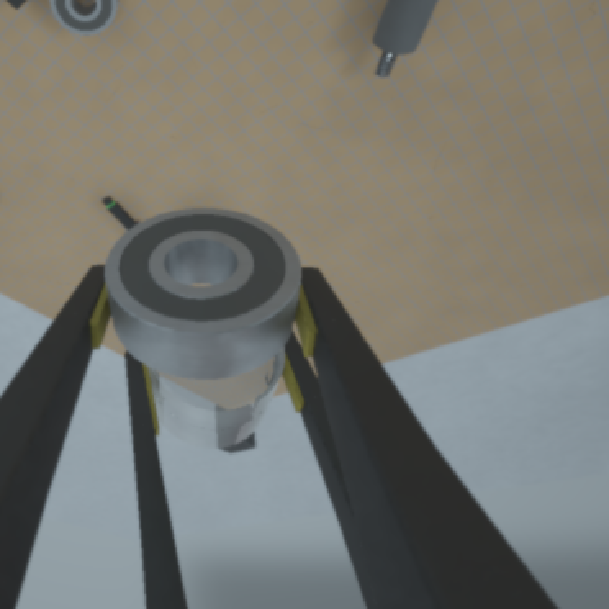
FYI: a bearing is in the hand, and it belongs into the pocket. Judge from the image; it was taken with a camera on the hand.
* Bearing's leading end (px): (201, 306)
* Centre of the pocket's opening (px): (214, 345)
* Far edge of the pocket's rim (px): (222, 293)
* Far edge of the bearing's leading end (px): (212, 250)
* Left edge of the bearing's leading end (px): (114, 298)
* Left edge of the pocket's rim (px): (151, 334)
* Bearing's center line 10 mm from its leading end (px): (200, 274)
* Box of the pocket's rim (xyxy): [150, 292, 281, 406]
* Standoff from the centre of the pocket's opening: 48.5 mm
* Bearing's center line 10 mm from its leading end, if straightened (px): (204, 281)
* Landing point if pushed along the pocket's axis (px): (190, 395)
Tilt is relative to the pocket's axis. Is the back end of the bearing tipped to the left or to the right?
left
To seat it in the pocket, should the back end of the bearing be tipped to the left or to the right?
right
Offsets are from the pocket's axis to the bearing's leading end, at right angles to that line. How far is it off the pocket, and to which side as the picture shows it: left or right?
5.2 mm to the left
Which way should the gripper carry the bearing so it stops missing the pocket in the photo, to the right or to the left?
It should carry it to the right.
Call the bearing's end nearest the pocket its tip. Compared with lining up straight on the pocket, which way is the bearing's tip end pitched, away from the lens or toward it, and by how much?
Toward the lens, 11°
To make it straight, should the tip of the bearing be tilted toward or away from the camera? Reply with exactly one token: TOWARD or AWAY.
AWAY
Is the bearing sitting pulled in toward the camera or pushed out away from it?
Pulled in toward the camera, 18.5 mm.
